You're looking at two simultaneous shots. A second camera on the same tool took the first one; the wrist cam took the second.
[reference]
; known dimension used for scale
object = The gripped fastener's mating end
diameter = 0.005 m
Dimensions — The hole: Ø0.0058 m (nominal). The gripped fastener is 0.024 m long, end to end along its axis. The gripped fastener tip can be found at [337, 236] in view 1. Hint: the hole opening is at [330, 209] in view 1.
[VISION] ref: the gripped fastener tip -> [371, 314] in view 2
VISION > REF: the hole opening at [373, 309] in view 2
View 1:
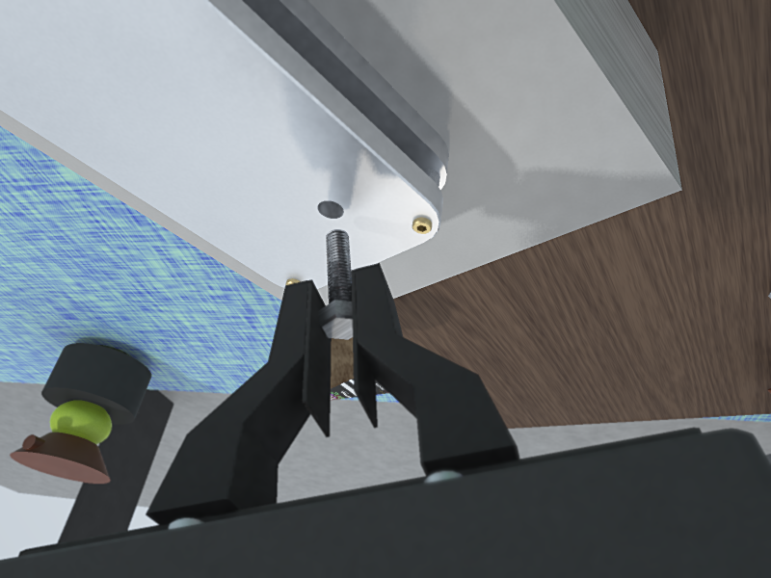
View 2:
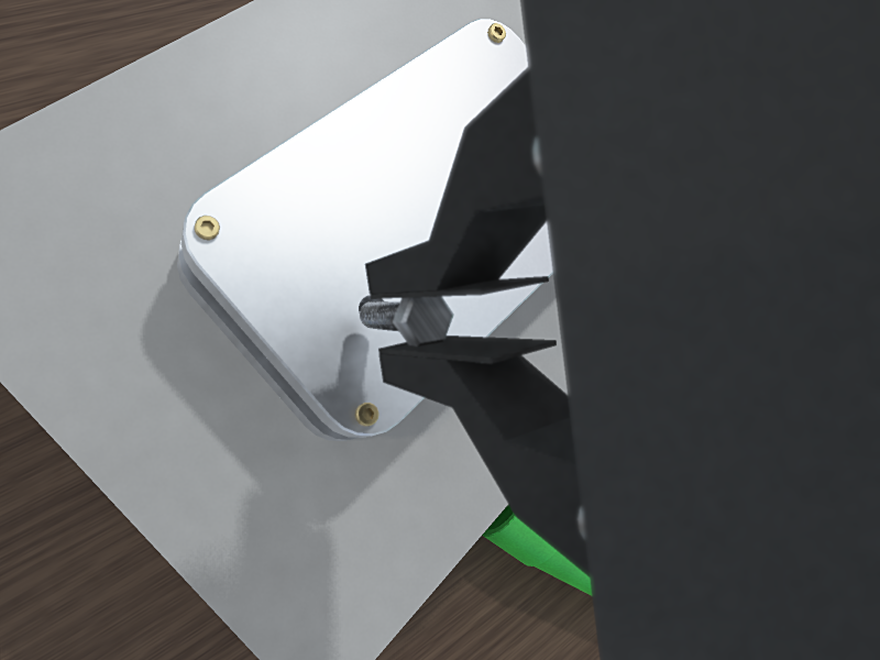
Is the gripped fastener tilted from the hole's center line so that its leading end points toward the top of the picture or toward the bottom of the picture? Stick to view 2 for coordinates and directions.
Up

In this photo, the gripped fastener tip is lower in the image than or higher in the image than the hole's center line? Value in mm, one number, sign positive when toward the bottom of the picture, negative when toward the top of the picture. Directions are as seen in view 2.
+2.4

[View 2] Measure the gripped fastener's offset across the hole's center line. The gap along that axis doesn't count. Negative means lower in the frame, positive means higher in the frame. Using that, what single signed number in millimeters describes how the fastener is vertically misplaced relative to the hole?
-2.4 mm

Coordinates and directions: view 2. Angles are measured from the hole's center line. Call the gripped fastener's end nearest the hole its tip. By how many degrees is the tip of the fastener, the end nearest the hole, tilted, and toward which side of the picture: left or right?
4° to the left
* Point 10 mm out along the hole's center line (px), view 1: [321, 246]
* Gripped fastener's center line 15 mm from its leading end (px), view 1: [340, 292]
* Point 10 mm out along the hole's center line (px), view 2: [390, 297]
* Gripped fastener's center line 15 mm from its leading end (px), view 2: [405, 317]
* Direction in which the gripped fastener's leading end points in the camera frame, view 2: [-0.46, -0.04, 0.89]
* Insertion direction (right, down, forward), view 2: [-0.40, 0.20, 0.89]
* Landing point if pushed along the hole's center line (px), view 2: [362, 321]
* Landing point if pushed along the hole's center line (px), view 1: [342, 217]
